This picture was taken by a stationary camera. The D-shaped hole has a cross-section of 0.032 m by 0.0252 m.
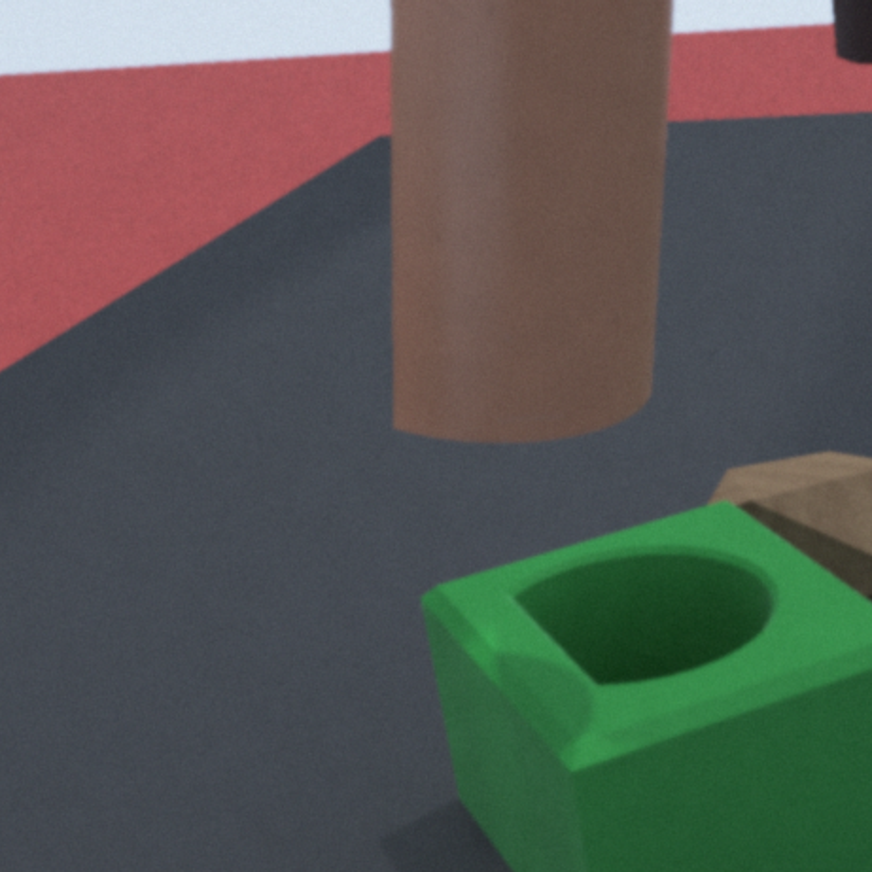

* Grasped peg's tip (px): x=492, y=378
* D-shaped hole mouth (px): x=629, y=610
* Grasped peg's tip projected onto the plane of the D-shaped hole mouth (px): x=541, y=671
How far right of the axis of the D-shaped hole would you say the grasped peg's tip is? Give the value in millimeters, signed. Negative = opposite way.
-10.4
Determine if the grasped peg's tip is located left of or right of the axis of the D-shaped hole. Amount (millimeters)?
Left, 10.4 mm
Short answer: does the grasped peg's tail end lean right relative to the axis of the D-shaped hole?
Yes
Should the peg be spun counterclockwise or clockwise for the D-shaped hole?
Counterclockwise
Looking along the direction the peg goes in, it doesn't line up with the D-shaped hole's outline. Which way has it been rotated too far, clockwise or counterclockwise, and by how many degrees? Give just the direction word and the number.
clockwise 20
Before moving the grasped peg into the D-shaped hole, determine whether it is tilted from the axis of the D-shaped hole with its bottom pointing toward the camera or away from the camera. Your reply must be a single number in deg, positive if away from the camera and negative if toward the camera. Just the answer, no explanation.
+3
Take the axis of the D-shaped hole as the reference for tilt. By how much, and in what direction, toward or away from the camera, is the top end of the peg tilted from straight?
3° toward the camera
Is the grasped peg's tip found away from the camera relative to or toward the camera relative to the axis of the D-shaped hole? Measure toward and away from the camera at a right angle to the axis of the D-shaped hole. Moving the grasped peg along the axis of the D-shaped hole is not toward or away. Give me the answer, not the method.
Toward
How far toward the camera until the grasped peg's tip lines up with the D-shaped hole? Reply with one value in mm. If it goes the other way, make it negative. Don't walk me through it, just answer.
-11.1
